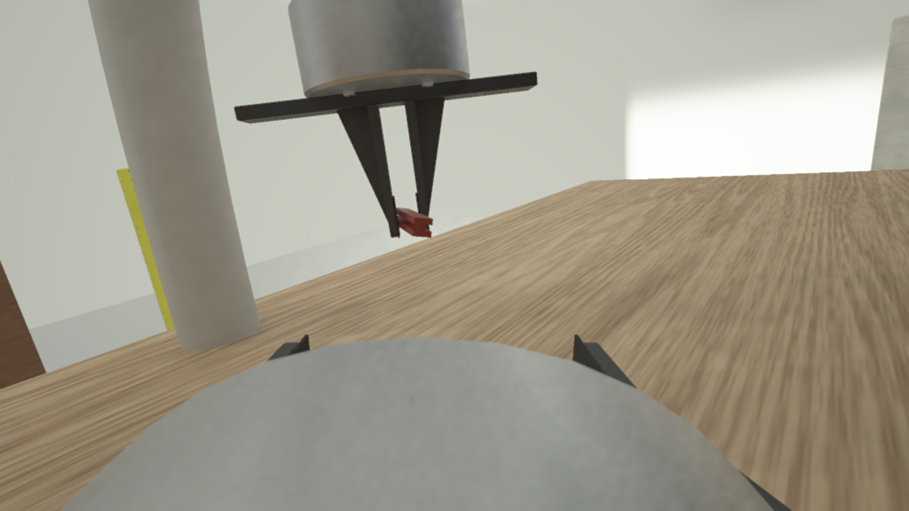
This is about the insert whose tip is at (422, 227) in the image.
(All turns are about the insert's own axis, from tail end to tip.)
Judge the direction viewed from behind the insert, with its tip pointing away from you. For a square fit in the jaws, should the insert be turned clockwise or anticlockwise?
Clockwise
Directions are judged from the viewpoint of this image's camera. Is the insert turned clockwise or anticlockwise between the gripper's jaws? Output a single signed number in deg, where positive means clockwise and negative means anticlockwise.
14
